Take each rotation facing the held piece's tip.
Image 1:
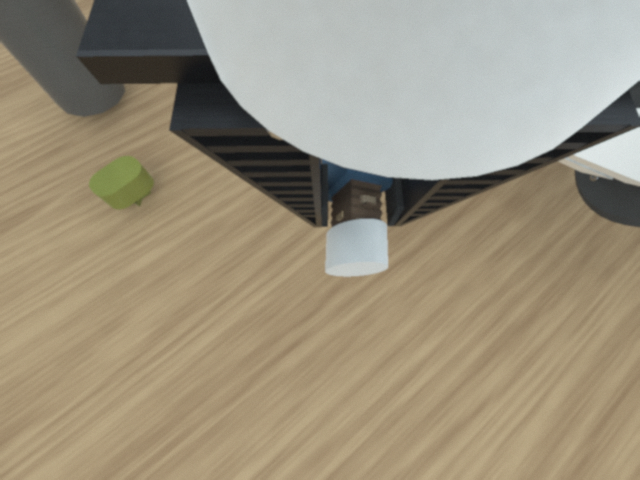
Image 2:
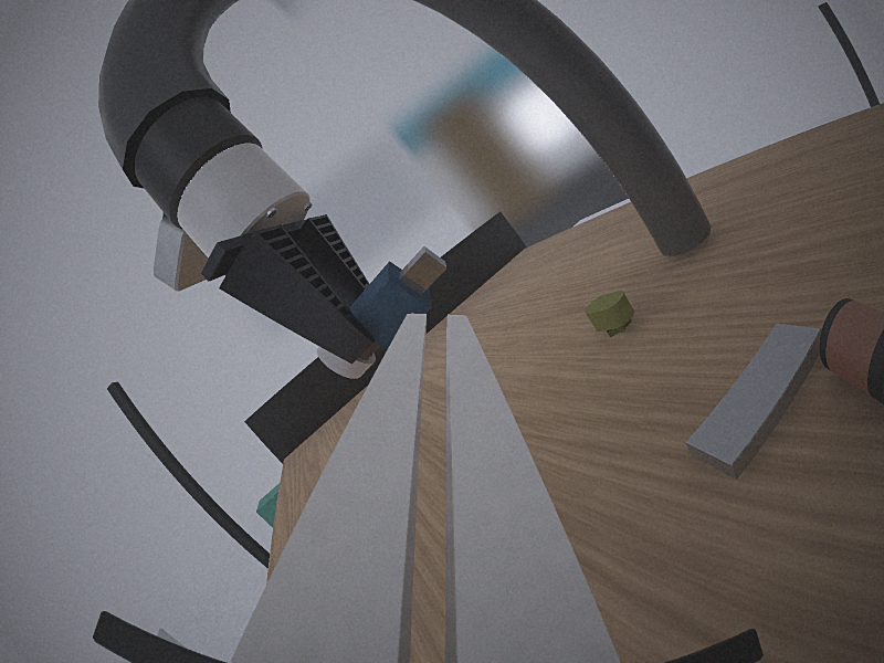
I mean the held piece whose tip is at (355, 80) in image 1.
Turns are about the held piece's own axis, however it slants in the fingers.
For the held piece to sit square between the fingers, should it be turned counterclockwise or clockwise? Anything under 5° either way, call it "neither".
Clockwise
